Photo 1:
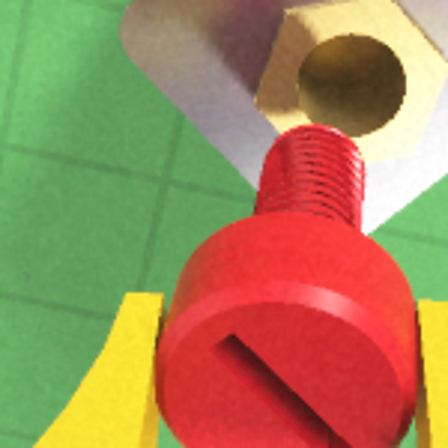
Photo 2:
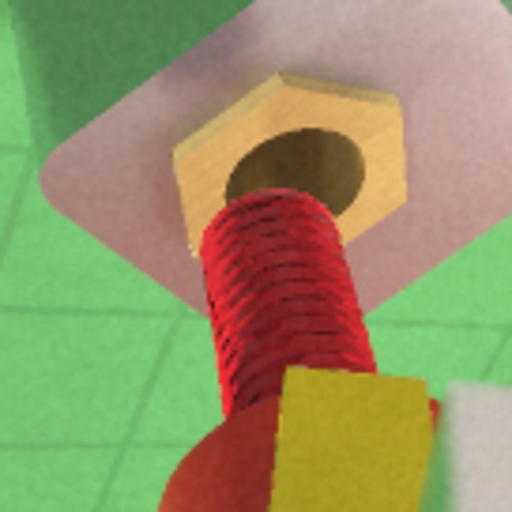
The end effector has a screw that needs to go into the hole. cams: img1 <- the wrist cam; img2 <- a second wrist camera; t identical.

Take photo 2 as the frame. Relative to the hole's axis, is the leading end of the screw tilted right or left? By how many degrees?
4° right
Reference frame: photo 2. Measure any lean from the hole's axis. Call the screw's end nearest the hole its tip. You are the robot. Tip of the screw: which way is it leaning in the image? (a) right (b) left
a
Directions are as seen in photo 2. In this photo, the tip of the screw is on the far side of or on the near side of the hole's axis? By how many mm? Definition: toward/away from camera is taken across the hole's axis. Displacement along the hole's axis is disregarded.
6.5 mm to the near side
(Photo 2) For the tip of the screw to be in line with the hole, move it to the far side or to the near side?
far side
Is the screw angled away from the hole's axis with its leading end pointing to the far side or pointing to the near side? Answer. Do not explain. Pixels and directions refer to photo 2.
far side
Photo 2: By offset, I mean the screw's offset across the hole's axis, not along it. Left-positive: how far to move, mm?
-3.9 mm
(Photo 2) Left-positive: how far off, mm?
3.9 mm
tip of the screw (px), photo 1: (315, 167)
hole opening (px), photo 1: (351, 86)
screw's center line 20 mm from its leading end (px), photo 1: (301, 265)
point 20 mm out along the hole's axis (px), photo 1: (363, 148)
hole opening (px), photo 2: (296, 184)
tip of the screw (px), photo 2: (269, 241)
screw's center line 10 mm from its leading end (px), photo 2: (286, 322)
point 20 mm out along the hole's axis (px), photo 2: (356, 348)
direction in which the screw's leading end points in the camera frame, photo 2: [-0.20, -0.48, 0.85]
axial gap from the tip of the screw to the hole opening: 11.4 mm
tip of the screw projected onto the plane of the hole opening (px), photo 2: (239, 151)
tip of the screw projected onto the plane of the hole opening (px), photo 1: (311, 130)
